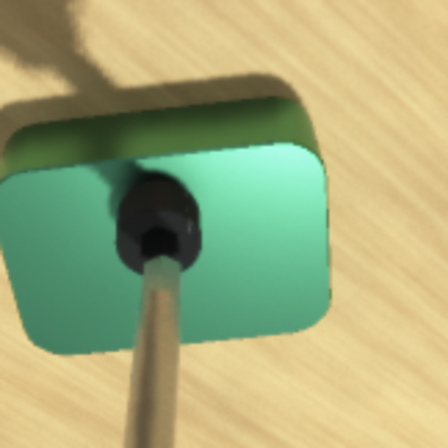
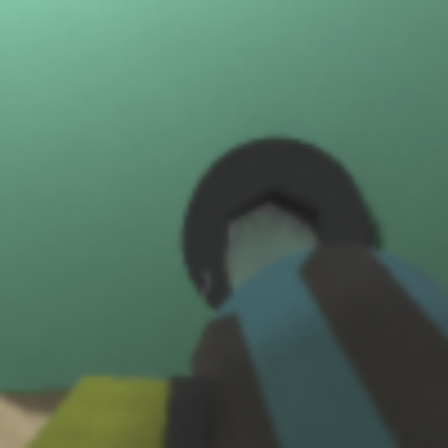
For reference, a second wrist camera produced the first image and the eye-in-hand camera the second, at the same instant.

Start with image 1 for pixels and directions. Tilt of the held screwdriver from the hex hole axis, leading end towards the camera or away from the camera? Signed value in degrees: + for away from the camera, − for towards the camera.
0
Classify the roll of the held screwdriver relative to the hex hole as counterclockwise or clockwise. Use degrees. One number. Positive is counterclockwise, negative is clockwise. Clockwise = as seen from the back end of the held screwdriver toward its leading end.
-7
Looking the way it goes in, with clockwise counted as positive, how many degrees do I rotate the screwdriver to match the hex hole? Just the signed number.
-7
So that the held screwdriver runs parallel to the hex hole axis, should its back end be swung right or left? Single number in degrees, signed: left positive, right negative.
-3
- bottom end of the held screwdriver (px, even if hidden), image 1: [163, 270]
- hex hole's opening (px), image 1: [158, 245]
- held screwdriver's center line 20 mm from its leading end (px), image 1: [156, 346]
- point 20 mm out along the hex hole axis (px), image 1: [158, 315]
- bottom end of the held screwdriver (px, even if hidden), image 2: [266, 247]
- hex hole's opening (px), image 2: [276, 239]
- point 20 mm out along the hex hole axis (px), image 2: [277, 266]
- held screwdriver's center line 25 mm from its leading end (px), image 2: [285, 283]
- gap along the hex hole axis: 7 mm
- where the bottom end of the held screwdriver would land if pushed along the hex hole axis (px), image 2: [266, 238]
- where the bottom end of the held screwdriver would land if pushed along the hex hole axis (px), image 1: [162, 245]
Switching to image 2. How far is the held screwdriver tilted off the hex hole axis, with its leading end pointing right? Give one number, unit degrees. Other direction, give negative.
-3
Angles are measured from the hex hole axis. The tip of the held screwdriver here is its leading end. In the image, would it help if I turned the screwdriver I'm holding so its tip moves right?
Yes
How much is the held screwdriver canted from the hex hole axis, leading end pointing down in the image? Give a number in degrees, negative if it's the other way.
0
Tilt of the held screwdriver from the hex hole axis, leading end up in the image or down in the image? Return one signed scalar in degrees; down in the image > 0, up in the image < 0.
0
